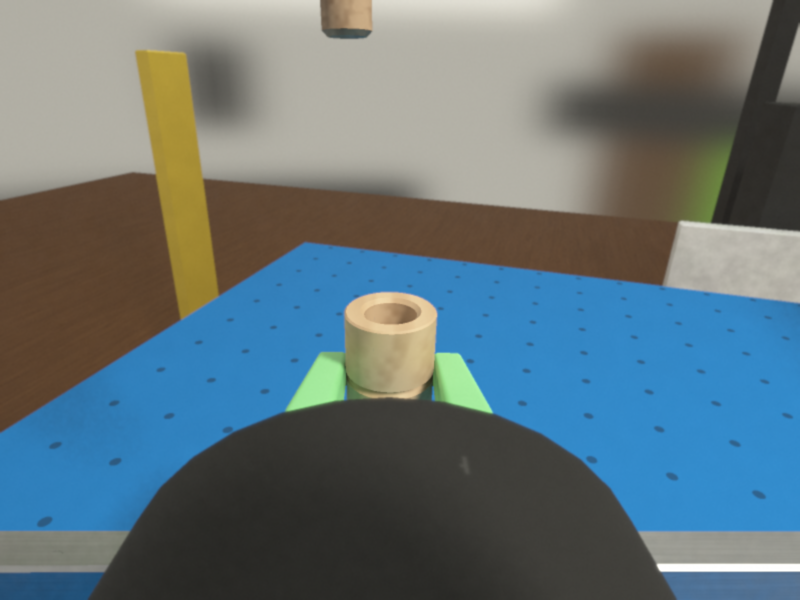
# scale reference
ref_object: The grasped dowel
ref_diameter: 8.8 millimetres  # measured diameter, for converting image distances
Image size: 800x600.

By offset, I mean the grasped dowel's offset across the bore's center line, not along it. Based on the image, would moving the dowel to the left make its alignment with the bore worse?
Yes
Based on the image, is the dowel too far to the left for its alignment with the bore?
Yes
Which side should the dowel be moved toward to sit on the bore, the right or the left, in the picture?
right
